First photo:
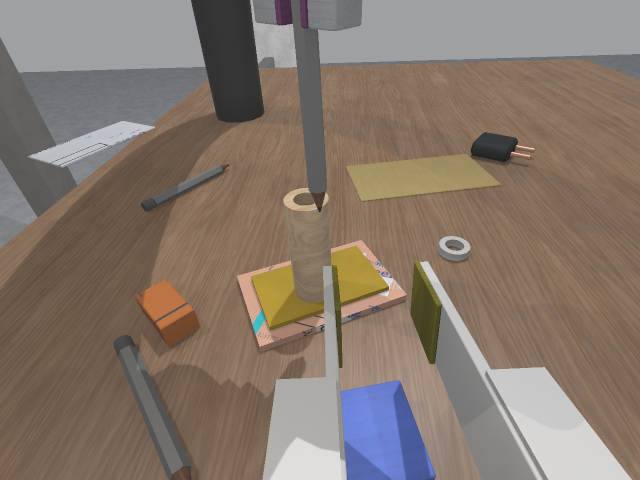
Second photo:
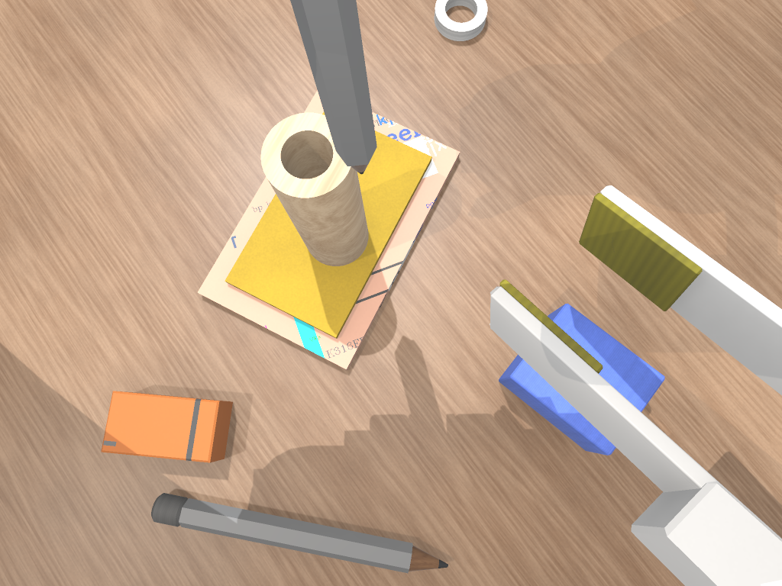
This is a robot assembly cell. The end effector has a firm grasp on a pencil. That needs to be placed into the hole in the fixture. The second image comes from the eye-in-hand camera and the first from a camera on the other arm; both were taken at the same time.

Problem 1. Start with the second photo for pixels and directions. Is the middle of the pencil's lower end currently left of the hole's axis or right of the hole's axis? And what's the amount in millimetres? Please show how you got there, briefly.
Lower end at [361, 172], hole at [306, 154]
Gap along the axis ≈ 0.2 mm
Pushed straight in, it lands at [361, 172]
Its miss has a component of 48.1 px right
Scale that way ≈ 4.21 px/mm
Offset = 48.1 / 4.21 = 11.4 mm
So: 11.4 mm right

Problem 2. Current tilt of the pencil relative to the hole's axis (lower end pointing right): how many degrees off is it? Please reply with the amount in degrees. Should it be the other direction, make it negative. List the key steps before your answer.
Lower end at [361, 172]
50 mm back along its center line: [329, 27]
If it were straight, that would be at [337, 27]
The difference has a component of 7.4 px left
At about 6.77 px/mm, that's 7.4 / 6.77 = 1.1 mm
Its upper end leans asin(1.1 / 50) = 1° that way, so its lower end points right
So: +1

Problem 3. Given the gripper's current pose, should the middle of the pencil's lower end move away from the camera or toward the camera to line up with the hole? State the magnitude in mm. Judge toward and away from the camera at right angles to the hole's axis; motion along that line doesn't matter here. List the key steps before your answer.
The second photo: lower end at [361, 172], hole at [306, 154]
The first photo: lower end at [319, 211], hole at [306, 198]
Let g be the gap along the axis, d the offset away from the second photo's camera, and s the offset to the right in the second photo
s ≈ 11.4 mm
In the second photo it looks -8.0 mm out along the axis: 0.47 g + 0.88 d - 0.08 s = -8.0
In the first photo it looks -6.3 mm out along the axis: 0.86 g + 0.44 d - 0.25 s = -6.3
Solving: g = 0.2 mm, d = -8.1 mm
So: 8.1 mm away

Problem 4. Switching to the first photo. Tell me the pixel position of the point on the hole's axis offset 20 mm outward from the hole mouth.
[302, 160]

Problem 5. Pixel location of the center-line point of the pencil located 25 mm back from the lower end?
[315, 160]

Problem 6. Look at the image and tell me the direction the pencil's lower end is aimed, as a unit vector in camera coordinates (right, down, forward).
[0.05, 0.80, 0.60]

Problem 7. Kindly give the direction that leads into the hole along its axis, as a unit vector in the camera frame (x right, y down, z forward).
[0.04, 0.79, 0.61]

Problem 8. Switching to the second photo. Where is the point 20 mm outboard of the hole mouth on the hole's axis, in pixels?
[290, 109]

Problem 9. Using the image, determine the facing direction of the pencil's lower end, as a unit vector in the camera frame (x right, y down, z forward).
[0.04, 0.21, 0.98]

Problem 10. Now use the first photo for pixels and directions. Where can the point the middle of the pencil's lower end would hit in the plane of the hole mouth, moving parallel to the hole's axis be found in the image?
[319, 212]
